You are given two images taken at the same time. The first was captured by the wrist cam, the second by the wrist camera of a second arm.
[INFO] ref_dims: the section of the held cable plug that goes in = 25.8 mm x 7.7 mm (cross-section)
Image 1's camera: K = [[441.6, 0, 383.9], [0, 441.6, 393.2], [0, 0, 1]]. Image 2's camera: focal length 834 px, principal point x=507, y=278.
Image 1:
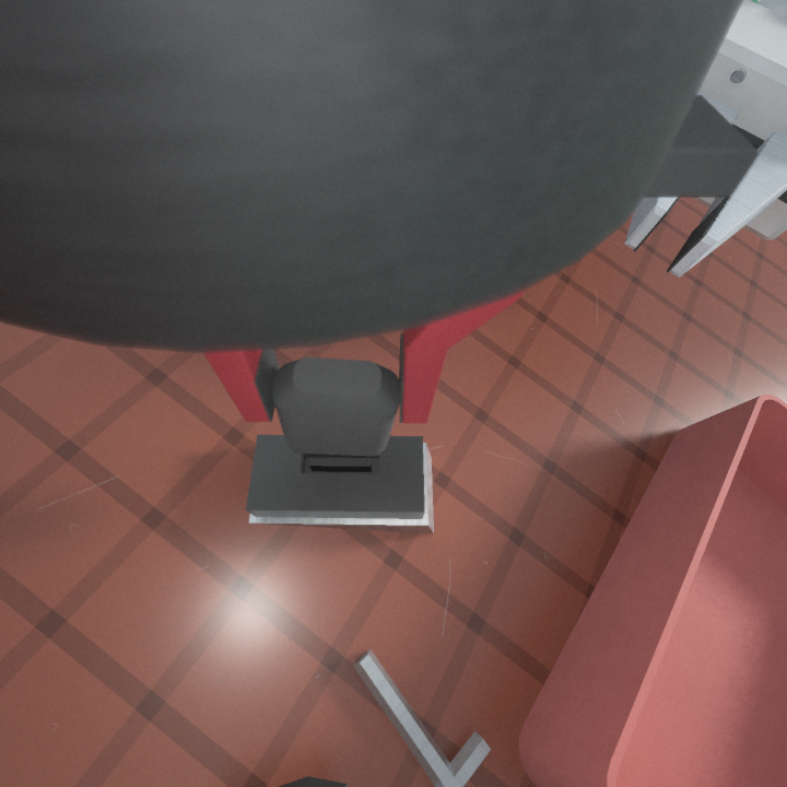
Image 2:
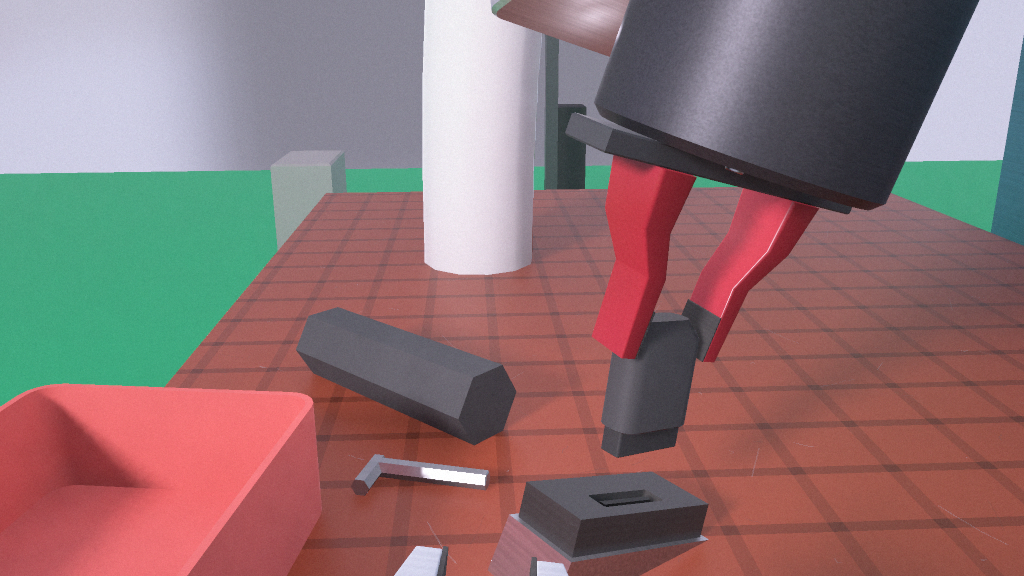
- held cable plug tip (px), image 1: x=337, y=442
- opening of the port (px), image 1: x=339, y=462
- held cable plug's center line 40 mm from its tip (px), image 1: x=337, y=379
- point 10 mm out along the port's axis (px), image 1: x=336, y=452
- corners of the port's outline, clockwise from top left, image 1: x=301, y=449, x=379, y=450, x=379, y=474, x=299, y=473
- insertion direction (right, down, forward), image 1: [0.01, 0.44, 0.90]
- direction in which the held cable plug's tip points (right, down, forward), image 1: [-0.10, 0.44, 0.89]
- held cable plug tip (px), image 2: x=638, y=447
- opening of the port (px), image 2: x=626, y=497
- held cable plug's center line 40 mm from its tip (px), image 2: x=660, y=322
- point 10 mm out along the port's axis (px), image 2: x=633, y=467
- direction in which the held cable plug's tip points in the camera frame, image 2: [-0.13, 0.97, 0.20]
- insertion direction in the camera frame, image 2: [-0.21, 0.97, 0.13]
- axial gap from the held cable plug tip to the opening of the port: 17.0 mm
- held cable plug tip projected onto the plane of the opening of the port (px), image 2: x=626, y=499
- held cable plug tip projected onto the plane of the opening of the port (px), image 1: x=342, y=460

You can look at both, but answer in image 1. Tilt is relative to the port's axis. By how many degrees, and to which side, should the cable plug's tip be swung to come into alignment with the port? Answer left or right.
6 degrees, right

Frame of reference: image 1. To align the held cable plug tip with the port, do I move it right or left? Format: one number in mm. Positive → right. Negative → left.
-1.0

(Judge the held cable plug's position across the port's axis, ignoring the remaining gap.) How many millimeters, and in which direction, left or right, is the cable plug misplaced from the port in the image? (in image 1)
1.0 mm, right

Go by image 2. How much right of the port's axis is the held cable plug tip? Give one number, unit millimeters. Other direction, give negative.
0.0

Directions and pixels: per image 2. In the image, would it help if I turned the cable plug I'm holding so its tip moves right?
No

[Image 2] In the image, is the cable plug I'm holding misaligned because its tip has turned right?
Yes
